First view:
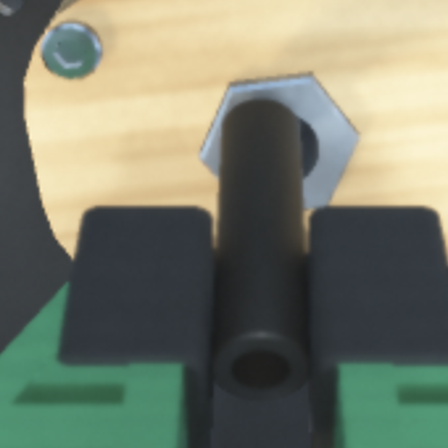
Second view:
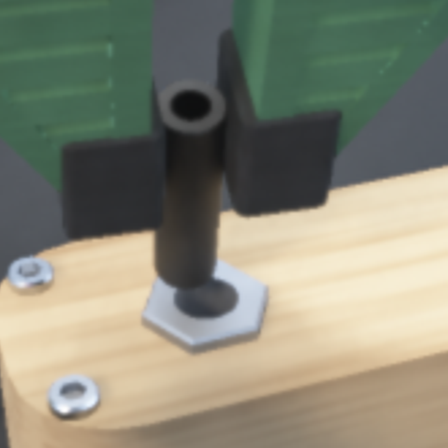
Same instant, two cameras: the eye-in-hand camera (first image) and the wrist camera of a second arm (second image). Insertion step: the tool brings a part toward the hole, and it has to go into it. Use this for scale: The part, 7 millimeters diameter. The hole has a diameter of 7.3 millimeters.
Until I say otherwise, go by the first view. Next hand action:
Swing the part's tail end 17 degrees nearer to the camera, pivoting on its tip. Move the part 1.6 mm to the right and 3.1 mm further from the camera. Then slide it straight in.
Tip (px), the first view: (260, 130)
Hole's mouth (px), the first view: (279, 150)
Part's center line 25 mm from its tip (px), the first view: (260, 352)
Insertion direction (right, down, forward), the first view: [-0.02, -0.30, 0.96]
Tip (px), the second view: (185, 263)
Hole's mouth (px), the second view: (206, 297)
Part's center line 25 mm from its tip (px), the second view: (190, 115)
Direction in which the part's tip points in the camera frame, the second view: [-0.06, 0.60, 0.79]
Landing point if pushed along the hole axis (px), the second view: (185, 283)
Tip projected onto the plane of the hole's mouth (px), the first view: (260, 119)
